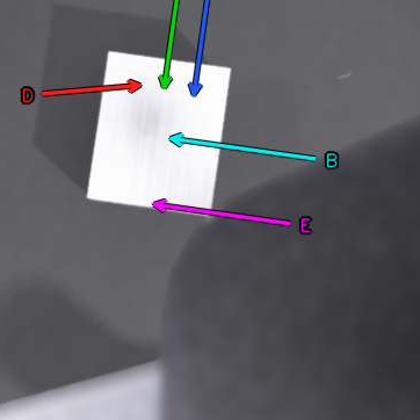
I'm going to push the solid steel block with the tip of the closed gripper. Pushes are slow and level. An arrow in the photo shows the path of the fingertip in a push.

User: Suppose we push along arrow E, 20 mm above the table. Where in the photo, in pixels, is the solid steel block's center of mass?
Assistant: (159, 136)

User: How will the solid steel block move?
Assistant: It slides, and turns clockwise by about 35° (seen from above).
